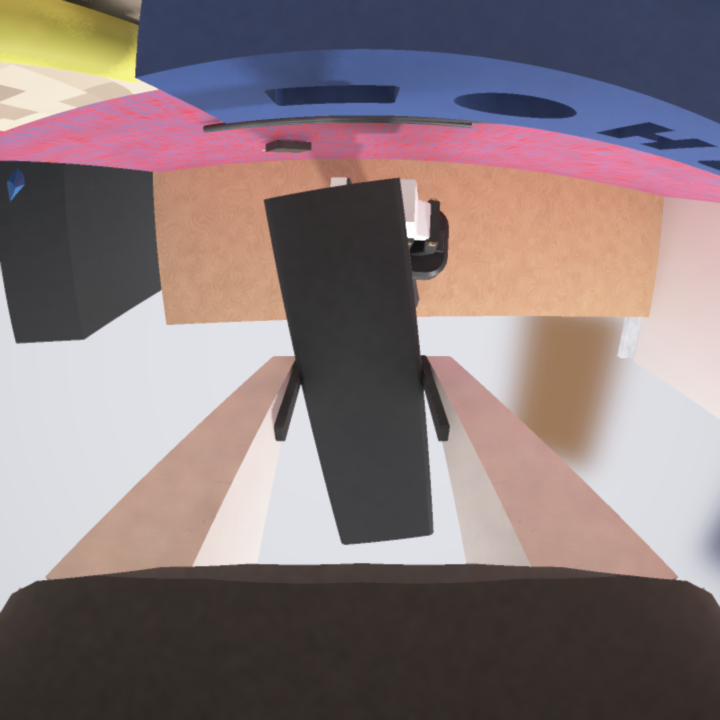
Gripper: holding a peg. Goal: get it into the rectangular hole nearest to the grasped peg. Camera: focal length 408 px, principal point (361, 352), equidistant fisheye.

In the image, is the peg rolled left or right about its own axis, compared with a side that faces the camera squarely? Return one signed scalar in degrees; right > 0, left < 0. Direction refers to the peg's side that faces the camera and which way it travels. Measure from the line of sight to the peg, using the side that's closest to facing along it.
-4
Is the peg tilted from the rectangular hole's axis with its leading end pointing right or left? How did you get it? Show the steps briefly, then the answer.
Leading end at (332, 187)
50 mm back along its center line: (361, 371)
If it were straight, that would be at (336, 374)
The difference has a component of 26.0 px right
At about 3.6 px/mm, that's 26.0 / 3.6 = 7.2 mm
Its tail end leans asin(7.2 / 50) = 8° that way, so its leading end points left
So: left
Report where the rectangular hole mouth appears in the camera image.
(333, 95)
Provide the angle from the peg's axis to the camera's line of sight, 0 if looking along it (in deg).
88
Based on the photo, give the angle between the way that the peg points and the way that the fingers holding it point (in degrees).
88
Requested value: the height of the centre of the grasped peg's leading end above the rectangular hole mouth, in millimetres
24.9
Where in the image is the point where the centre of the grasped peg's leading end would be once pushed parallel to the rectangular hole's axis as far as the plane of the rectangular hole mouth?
(332, 92)
